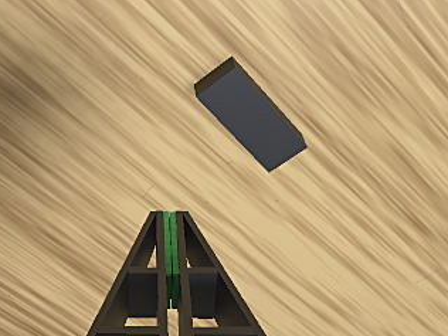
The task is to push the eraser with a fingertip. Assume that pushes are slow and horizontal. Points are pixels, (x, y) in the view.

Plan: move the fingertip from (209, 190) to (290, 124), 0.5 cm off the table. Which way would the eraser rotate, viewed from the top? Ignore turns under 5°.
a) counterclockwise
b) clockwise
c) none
a
